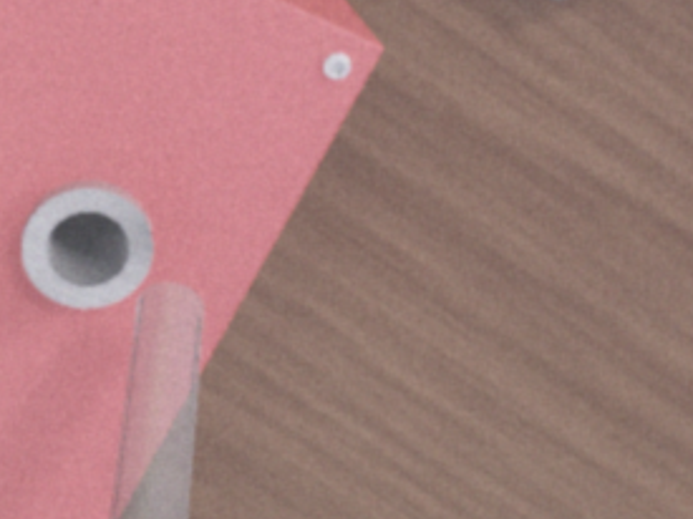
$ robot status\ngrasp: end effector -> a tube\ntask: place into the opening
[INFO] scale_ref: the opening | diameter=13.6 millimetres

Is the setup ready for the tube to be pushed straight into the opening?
No. Tilt the tube's back end 11° to the right and 19° toward the viewer, pivoting on its tip. Move the tube 12.0 mm to the left and 5.3 mm toward the viewer. Then slide it straight in.
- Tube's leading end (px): [170, 305]
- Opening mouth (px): [87, 249]
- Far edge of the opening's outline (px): [92, 286]
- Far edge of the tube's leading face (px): [174, 328]
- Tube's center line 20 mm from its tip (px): [159, 408]
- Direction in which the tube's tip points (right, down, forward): [0.13, -0.64, 0.76]
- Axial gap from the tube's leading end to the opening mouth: 12.1 mm
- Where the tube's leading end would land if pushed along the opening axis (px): [164, 270]
